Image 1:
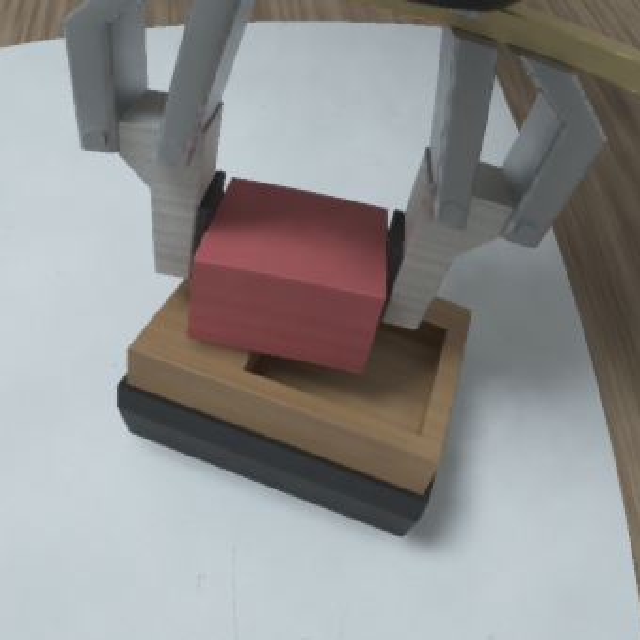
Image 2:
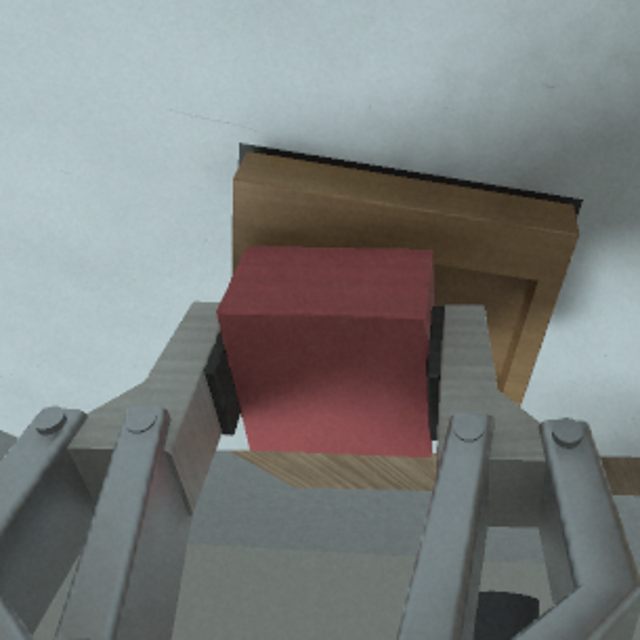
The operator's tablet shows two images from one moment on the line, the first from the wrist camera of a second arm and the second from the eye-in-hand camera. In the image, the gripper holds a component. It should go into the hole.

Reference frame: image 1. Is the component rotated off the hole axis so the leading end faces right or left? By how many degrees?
1 degree right
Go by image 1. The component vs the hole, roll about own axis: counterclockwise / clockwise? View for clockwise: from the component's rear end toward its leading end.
Counterclockwise
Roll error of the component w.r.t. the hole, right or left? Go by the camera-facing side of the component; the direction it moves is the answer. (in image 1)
Right
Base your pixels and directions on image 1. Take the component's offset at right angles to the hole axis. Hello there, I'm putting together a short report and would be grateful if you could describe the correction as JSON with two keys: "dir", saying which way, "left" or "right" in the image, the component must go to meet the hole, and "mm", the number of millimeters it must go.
{"dir": "right", "mm": 17.3}
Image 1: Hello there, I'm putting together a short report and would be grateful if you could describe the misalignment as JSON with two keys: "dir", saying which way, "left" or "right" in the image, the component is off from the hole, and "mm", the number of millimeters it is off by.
{"dir": "left", "mm": 17.3}
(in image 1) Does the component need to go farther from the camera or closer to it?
Closer to the camera, by 5.6 mm.
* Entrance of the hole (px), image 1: [354, 347]
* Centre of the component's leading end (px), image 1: [286, 304]
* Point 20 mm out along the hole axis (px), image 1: [378, 275]
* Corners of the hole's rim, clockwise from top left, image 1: [299, 275], [447, 329], [420, 436], [242, 369]
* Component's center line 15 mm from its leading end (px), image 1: [297, 249]
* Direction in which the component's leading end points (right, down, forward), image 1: [-0.14, 0.64, 0.76]
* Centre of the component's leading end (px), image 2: [347, 318]
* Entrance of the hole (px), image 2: [429, 334]
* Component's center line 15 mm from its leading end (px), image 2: [335, 370]
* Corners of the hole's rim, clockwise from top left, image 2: [350, 250], [538, 280], [497, 407], [333, 383]
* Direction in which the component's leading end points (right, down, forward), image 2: [0.07, -0.54, 0.84]
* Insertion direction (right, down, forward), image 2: [0.05, -0.54, 0.84]
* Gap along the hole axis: 2.3 mm
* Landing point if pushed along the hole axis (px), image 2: [349, 310]
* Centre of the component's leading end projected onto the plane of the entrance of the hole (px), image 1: [284, 312]
